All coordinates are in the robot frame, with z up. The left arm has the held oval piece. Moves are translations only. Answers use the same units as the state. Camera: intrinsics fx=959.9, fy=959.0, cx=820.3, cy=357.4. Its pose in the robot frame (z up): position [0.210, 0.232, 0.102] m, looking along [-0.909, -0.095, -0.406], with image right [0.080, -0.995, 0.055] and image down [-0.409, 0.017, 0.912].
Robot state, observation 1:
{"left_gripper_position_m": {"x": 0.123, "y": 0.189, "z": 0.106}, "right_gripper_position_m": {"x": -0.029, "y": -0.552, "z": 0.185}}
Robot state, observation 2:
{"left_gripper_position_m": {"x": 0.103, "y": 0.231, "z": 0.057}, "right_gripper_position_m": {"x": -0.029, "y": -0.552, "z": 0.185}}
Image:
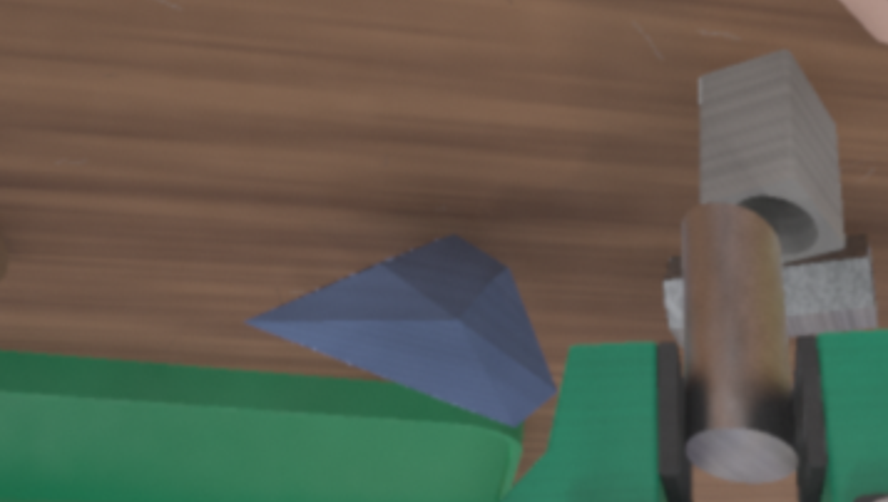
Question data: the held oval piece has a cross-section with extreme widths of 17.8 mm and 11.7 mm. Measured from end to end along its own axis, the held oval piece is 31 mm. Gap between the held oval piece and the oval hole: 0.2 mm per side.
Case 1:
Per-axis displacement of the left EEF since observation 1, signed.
{"x": -0.020, "y": 0.042, "z": -0.049}

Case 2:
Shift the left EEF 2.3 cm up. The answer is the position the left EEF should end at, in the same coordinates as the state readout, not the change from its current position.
{"x": 0.103, "y": 0.231, "z": 0.080}
